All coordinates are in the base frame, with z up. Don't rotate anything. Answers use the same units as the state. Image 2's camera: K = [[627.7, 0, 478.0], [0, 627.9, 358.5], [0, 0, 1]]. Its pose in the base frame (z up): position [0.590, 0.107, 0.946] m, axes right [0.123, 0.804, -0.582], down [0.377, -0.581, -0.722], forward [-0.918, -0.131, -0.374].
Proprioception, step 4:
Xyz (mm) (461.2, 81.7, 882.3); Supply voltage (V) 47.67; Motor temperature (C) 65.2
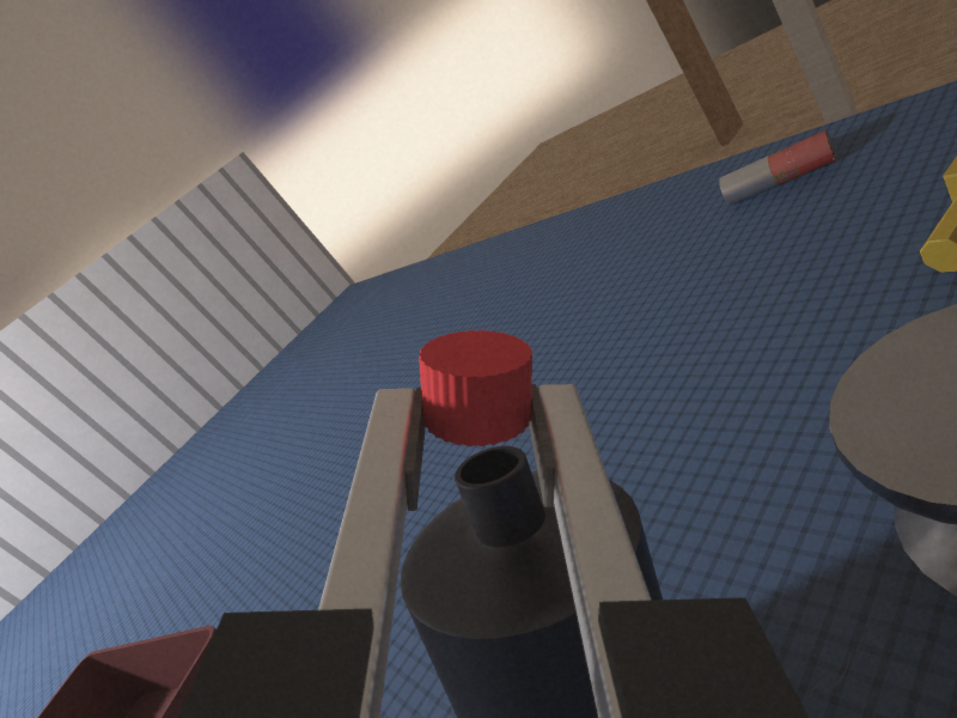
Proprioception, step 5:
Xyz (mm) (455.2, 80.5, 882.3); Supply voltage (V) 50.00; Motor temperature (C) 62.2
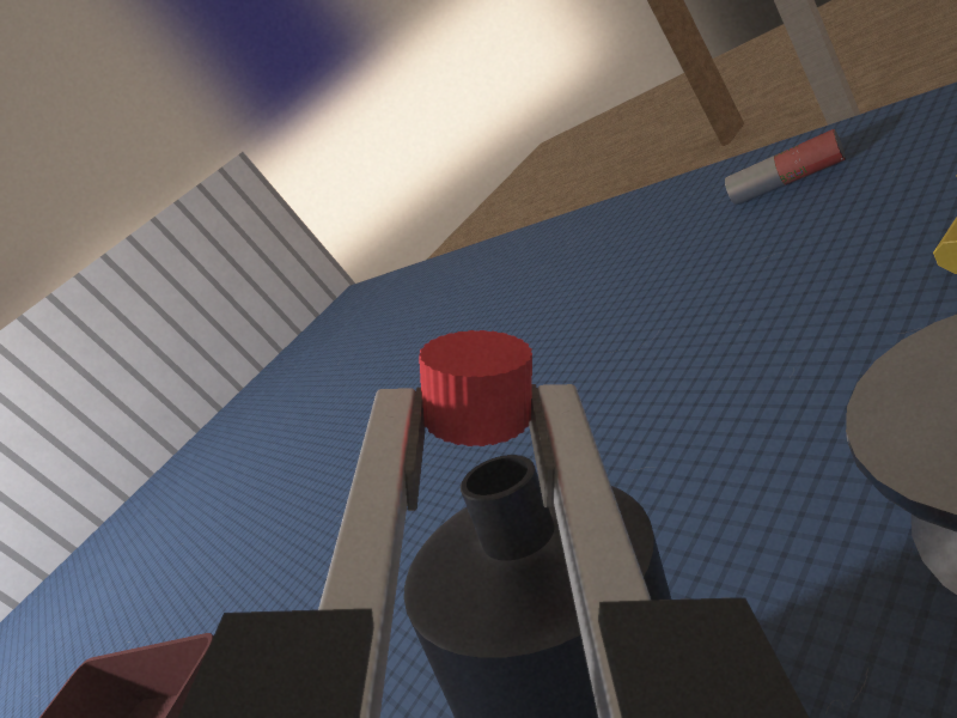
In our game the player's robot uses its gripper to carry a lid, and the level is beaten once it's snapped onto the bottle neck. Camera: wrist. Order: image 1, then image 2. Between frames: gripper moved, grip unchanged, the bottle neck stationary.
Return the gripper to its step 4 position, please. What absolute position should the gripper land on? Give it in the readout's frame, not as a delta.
(461.2, 81.7, 882.3)

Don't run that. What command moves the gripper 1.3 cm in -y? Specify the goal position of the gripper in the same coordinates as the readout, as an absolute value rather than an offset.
(455.2, 67.5, 882.3)

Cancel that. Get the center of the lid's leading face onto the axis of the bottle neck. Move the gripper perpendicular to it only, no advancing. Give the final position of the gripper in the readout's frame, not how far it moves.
(453.8, 80.1, 882.3)
